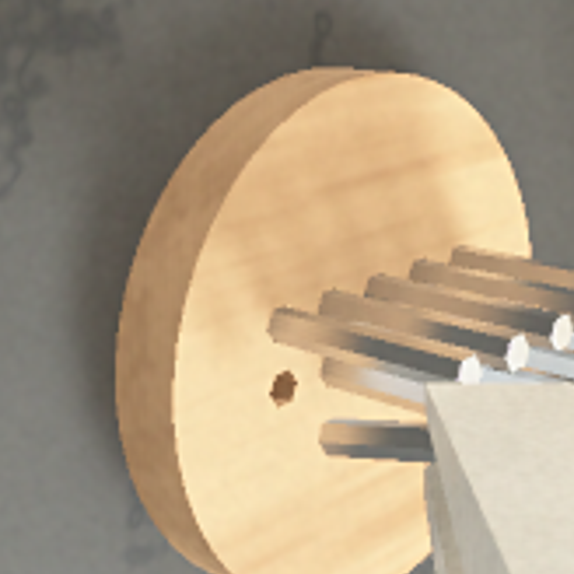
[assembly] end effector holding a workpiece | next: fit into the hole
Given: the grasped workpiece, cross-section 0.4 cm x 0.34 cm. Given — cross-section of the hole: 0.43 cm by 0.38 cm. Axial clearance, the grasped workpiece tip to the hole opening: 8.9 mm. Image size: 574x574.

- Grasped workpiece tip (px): (329, 436)
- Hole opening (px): (283, 388)
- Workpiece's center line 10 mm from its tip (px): (405, 441)
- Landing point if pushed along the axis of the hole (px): (268, 416)

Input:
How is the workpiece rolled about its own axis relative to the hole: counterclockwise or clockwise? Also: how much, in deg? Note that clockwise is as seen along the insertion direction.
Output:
Can't tell exactly from this view: somewhere between 15 deg clockwise and 19 deg counterclockwise. I'd look again from closer, or from another side.

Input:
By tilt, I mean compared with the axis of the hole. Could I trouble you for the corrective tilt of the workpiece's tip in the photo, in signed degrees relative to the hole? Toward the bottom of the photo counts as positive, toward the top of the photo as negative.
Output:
-11°

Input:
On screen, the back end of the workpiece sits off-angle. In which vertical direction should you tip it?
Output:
Down

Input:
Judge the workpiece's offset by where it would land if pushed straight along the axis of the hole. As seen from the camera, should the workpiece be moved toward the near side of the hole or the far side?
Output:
far

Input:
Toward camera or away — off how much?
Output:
1.0 mm toward the camera.
